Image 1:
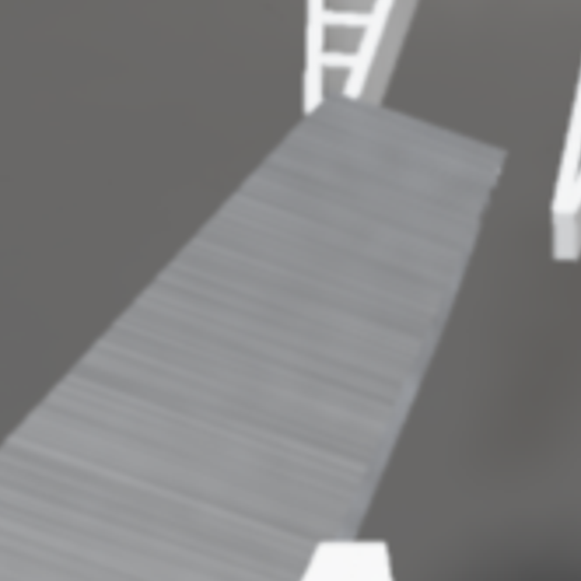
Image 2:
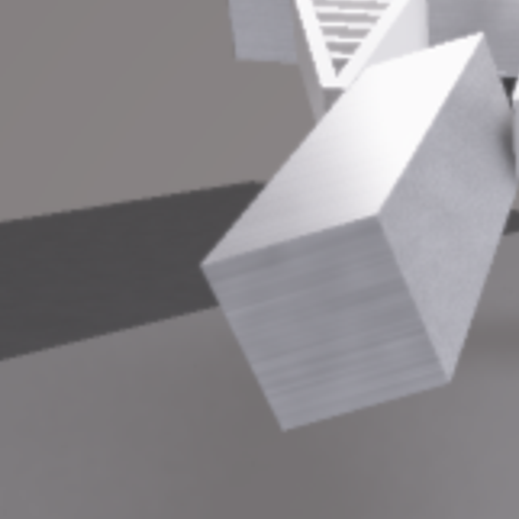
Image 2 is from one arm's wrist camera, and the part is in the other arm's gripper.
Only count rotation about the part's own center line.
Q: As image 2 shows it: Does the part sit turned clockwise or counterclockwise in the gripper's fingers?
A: Counterclockwise
